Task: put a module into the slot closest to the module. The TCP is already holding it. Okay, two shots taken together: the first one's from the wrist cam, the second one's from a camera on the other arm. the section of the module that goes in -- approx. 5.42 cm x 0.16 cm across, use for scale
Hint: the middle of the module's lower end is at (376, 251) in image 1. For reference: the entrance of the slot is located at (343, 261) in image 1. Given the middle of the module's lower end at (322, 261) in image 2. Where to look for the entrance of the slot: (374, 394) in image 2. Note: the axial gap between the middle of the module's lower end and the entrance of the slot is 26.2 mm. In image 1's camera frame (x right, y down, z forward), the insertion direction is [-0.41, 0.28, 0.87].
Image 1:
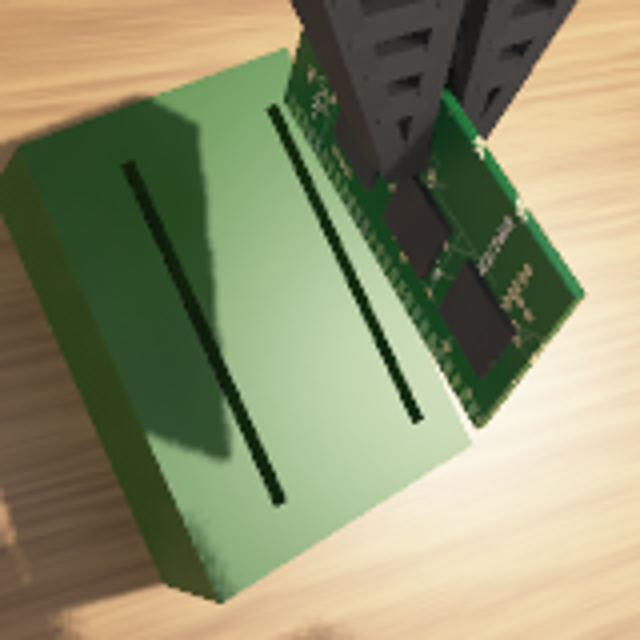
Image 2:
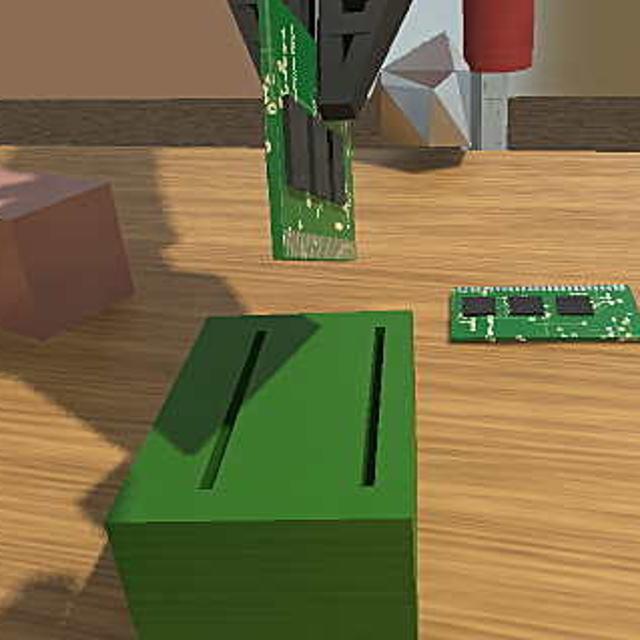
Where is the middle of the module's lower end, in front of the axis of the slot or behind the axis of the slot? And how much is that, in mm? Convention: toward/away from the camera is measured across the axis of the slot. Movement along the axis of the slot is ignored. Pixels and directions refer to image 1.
In front, 7.2 mm

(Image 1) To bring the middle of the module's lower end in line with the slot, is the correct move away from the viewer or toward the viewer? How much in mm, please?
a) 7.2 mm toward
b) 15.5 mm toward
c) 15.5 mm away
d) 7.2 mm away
d

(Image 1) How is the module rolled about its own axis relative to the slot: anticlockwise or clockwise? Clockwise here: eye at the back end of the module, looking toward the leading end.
Clockwise

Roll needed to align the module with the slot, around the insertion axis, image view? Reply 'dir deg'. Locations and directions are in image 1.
ccw 5

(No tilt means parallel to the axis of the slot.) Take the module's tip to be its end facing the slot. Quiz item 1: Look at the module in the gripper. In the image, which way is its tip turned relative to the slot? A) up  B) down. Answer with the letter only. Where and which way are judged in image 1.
B

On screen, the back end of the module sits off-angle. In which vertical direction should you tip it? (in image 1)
Down

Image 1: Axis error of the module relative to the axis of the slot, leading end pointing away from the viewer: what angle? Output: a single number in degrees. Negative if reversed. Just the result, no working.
2

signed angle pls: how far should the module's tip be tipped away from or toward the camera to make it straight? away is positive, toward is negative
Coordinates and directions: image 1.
-2°

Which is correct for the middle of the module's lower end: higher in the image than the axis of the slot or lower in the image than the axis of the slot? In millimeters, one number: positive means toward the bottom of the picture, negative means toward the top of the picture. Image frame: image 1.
0.4
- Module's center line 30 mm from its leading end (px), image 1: (434, 119)
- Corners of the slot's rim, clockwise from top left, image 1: (265, 108), (277, 104), (423, 417), (412, 424)
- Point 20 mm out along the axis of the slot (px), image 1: (399, 239)
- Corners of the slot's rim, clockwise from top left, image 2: (374, 327), (385, 327), (374, 485), (360, 486)
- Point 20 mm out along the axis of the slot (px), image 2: (368, 293)
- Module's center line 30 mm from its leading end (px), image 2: (313, 73)
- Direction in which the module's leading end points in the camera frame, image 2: [0.04, 0.99, 0.14]
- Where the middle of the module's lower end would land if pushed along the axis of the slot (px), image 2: (335, 394)
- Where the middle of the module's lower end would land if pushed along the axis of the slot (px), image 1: (305, 279)

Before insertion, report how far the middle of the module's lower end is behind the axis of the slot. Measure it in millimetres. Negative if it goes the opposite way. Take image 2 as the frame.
0.9

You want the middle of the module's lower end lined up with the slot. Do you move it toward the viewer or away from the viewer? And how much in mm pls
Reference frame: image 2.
Toward, 0.9 mm
